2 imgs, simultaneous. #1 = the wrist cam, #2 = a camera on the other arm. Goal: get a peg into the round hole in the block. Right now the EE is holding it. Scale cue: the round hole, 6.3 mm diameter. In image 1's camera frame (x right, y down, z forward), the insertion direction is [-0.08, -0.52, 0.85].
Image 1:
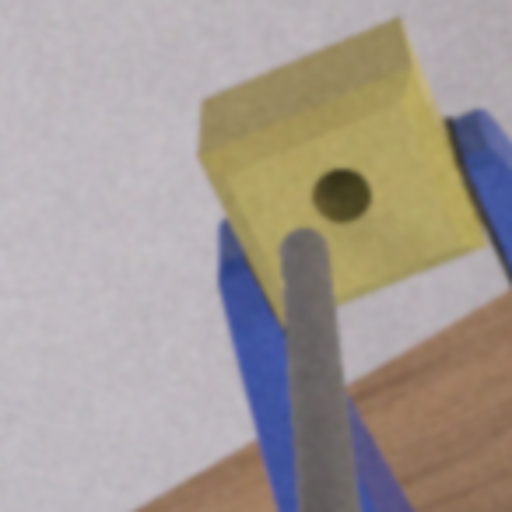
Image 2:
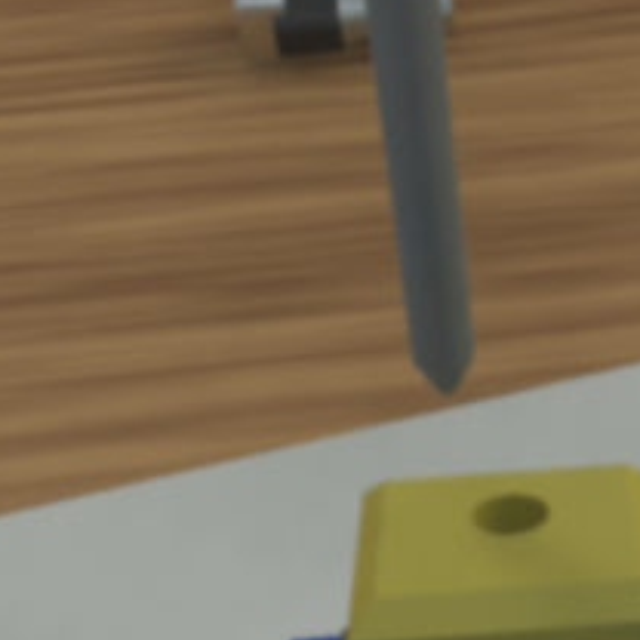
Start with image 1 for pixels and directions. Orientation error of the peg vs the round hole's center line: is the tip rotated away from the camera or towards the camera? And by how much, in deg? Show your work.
If it were straight, the peg would be seen about 24° from end-on
It's seen about 28° from end-on
Its back end leans 28 - 24 = 4° away from the camera, so its tip points towards the camera
Answer: Towards, 4 degrees
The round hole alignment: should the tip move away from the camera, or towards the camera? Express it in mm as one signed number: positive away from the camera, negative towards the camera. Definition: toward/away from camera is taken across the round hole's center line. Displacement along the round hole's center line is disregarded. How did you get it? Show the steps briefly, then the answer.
Image 1: tip at (302, 236), round hole at (342, 196)
Image 2: tip at (447, 390), round hole at (510, 514)
Let g be the gap along the axis, d the offset away from image 1's camera, and s the offset to the right in image 1
s ≈ -4.3 mm
In image 1 it looks 3.5 mm out along the axis: 0.39 g + 0.92 d + 0.03 s = 3.5
In image 2 it looks 9.7 mm out along the axis: 0.86 g - 0.48 d - 0.18 s = 9.7
Solving: g = 10.2 mm, d = -0.4 mm
Answer: +0.4
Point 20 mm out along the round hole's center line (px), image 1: (351, 278)
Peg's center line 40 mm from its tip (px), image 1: (325, 469)
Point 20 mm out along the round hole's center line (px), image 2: (489, 273)
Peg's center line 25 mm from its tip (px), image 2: (409, 59)
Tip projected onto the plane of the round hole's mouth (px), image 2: (459, 506)
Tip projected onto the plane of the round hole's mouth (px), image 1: (300, 195)
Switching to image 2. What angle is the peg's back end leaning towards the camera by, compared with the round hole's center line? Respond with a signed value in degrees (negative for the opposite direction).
+4
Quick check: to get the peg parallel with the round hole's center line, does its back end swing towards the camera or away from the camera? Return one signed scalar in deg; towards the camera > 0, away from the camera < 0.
-4
